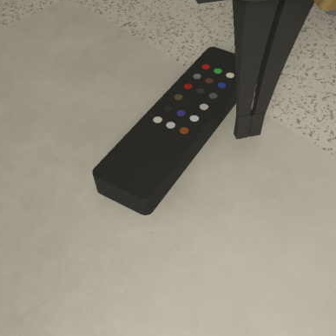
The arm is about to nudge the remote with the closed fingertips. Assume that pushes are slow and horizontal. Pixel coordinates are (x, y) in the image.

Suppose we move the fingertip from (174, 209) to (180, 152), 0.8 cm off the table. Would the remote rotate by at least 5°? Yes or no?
Yes
